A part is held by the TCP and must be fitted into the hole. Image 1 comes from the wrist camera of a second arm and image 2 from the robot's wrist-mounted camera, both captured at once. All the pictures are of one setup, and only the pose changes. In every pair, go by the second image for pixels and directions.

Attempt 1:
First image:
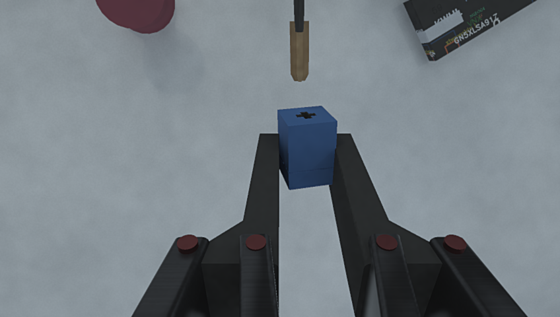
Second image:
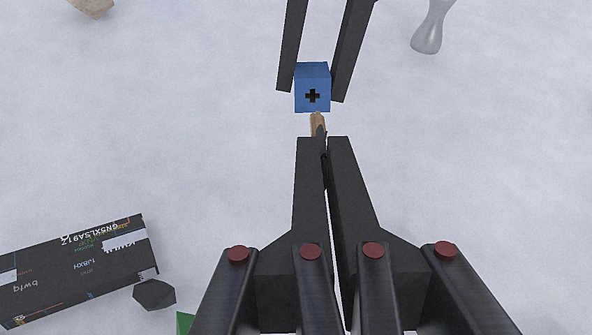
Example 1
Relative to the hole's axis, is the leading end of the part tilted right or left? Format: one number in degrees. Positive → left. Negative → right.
0
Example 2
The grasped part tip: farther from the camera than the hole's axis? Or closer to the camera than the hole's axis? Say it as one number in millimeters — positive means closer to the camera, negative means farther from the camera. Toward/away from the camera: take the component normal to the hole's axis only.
-4.3
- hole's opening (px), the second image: x=312, y=95
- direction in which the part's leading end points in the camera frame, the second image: [-0.01, -0.58, 0.81]

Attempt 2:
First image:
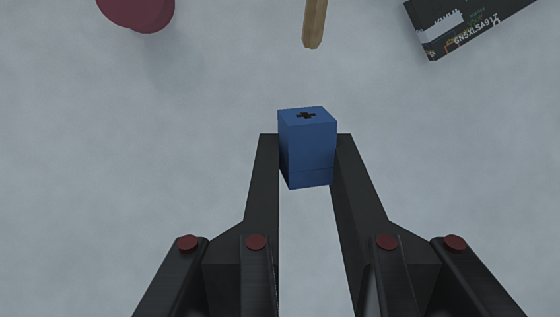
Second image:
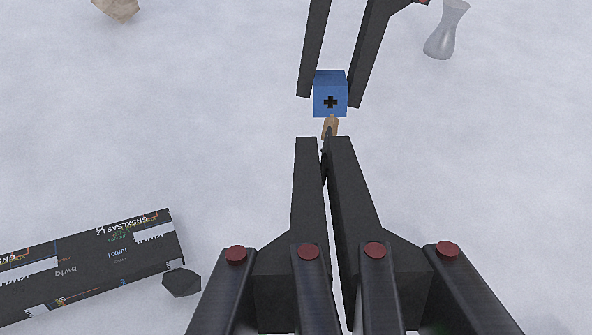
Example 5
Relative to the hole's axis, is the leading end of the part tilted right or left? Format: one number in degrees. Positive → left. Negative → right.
-7
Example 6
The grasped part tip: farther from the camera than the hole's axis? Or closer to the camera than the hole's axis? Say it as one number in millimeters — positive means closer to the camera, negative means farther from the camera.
2.0
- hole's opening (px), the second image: x=330, y=102
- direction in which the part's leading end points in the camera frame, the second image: [0.15, -0.54, 0.83]

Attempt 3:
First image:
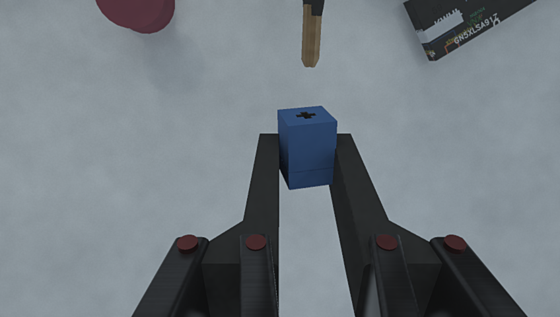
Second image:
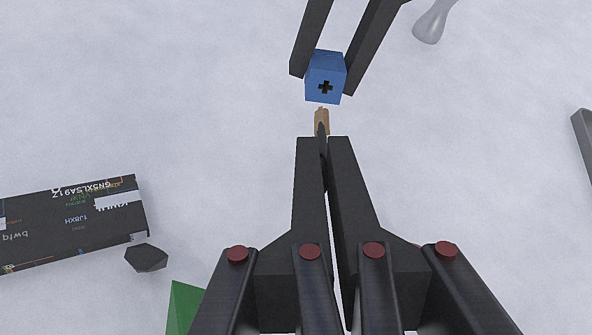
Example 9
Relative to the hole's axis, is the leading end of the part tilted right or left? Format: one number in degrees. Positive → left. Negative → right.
-2
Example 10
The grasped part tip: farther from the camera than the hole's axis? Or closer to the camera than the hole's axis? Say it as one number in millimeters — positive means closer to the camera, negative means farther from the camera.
-2.3
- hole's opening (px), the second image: x=325, y=87
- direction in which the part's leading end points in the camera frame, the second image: [0.04, -0.63, 0.77]

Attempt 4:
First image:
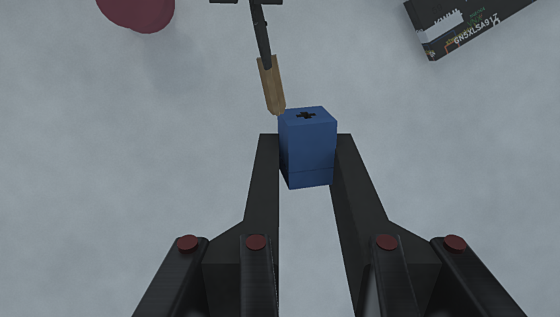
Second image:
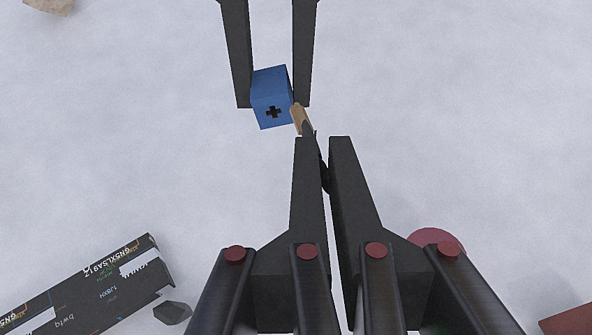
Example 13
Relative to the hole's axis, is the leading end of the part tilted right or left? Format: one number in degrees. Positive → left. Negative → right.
10
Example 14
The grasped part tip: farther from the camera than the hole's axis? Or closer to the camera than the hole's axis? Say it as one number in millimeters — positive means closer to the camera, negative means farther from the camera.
4.3
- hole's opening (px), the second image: x=273, y=112
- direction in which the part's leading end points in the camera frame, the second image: [-0.23, -0.67, 0.71]

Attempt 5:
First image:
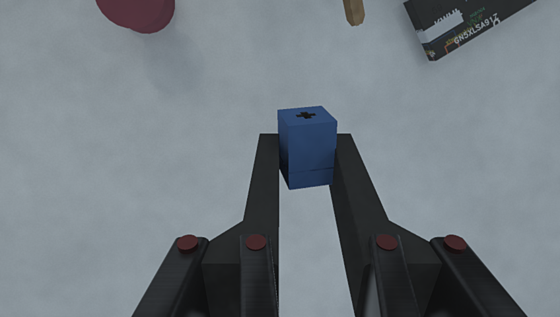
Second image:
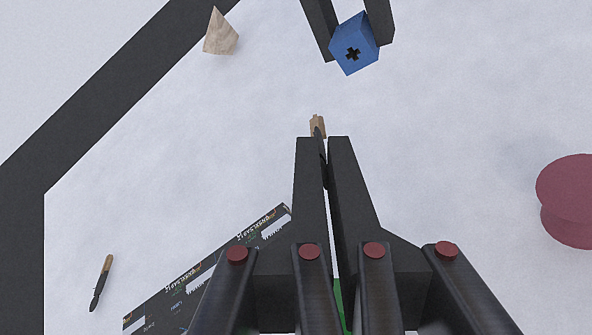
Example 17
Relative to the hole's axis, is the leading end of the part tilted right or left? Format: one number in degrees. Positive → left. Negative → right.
11
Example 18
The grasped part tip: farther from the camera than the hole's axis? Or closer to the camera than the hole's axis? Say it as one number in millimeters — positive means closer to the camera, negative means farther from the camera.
-19.3
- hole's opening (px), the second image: x=352, y=54
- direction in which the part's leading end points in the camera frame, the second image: [-0.01, -0.55, 0.84]

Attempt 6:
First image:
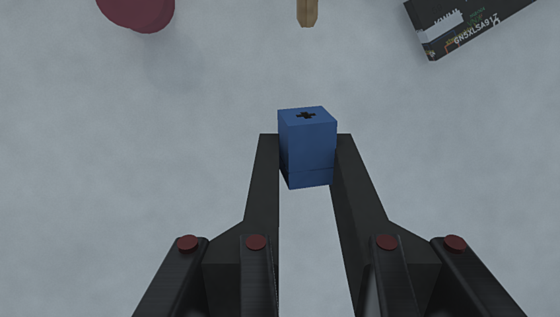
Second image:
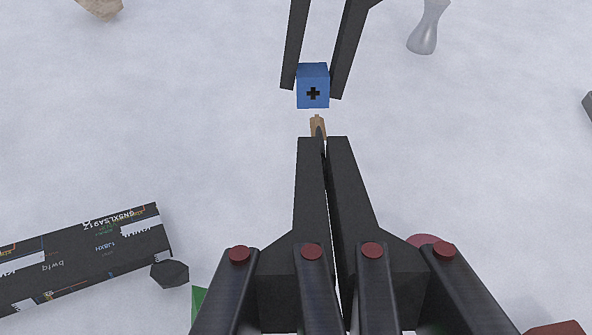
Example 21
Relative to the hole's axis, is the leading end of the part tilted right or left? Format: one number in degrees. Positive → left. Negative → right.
0
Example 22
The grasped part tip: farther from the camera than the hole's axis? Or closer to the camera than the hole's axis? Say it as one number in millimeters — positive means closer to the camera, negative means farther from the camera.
0.0
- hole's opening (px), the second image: x=313, y=93
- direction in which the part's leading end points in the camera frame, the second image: [-0.01, -0.55, 0.84]
